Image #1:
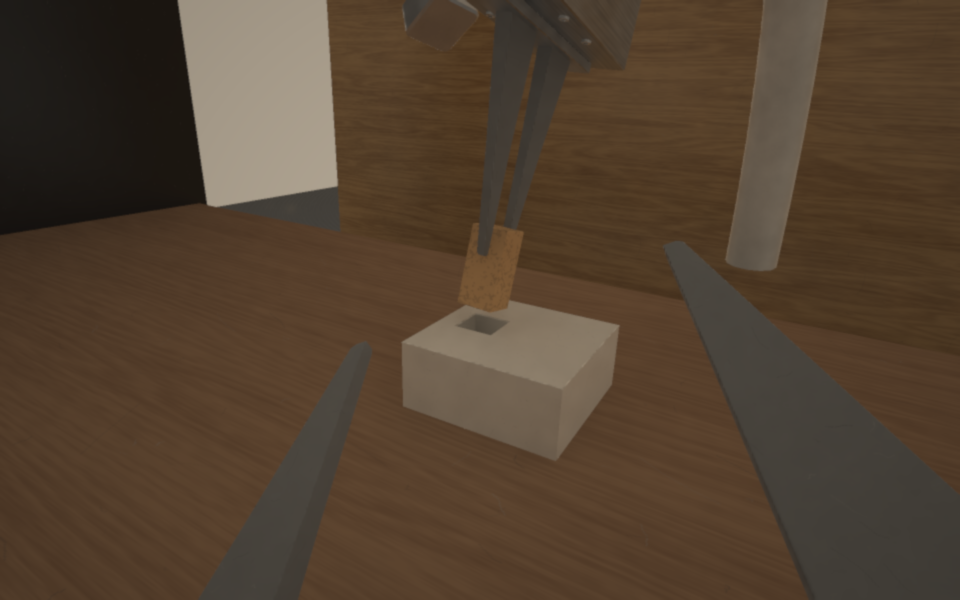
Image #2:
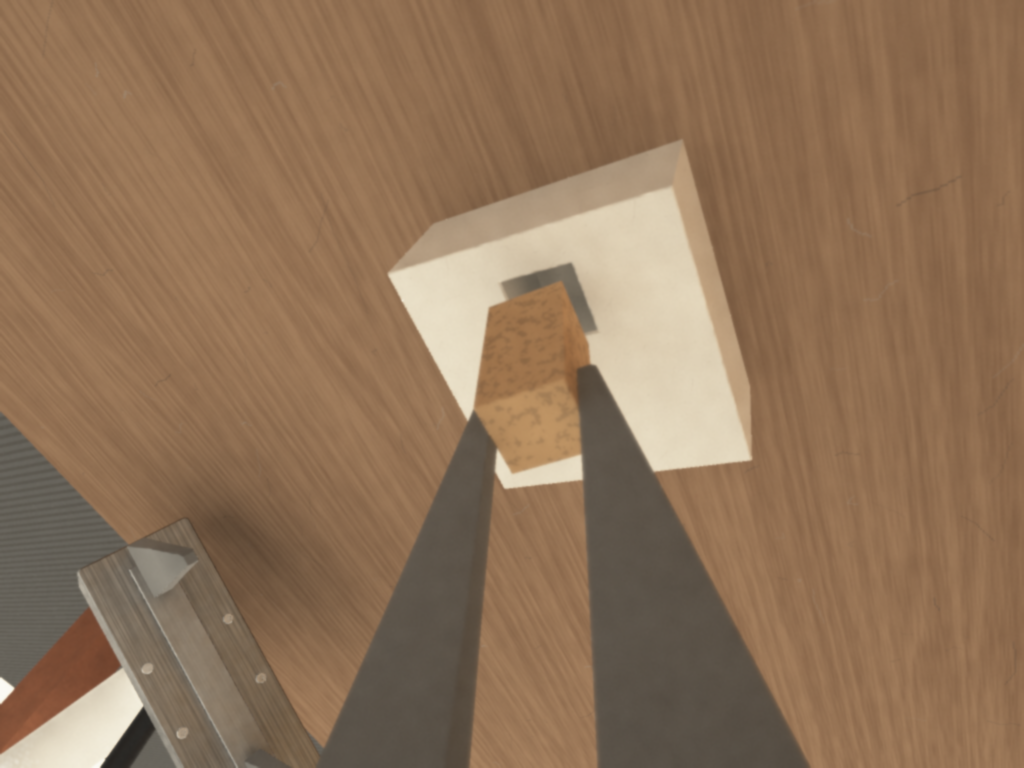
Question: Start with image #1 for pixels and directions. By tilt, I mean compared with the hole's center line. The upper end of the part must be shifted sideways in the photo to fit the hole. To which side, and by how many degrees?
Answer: Left, 9°
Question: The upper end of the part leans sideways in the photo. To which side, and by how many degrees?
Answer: Right, 9°
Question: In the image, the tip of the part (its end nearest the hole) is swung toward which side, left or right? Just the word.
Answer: left
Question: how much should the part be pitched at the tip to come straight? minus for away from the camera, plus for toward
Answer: -9°
